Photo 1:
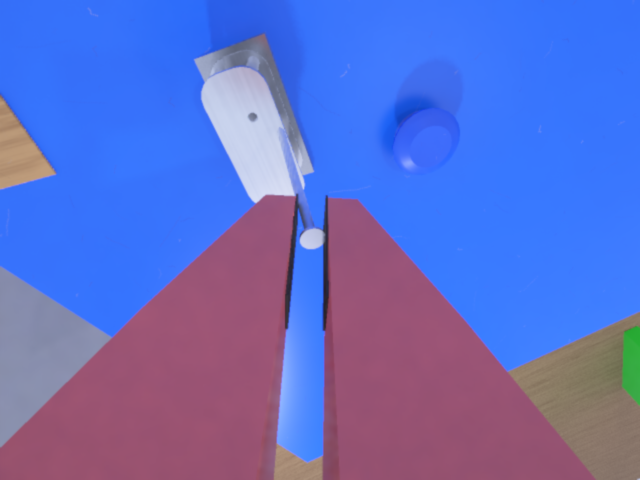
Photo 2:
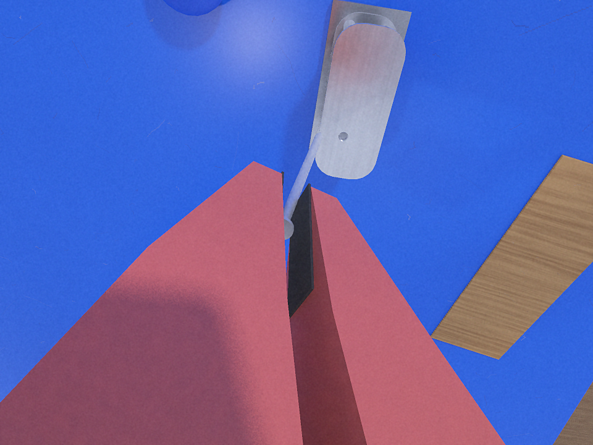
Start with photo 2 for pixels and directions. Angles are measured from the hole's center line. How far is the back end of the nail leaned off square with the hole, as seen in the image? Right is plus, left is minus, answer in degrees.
-6°
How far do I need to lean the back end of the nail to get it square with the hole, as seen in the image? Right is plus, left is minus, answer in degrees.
6°
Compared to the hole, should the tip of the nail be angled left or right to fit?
Left.
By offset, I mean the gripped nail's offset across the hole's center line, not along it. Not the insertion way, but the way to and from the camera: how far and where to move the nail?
5 mm farther from the camera
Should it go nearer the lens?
No
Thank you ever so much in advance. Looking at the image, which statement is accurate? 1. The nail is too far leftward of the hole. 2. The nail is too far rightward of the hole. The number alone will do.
1
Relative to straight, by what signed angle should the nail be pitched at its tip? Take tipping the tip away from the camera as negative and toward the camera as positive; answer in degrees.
+4°
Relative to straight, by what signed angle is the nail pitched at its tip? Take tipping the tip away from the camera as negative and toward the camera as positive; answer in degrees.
-4°
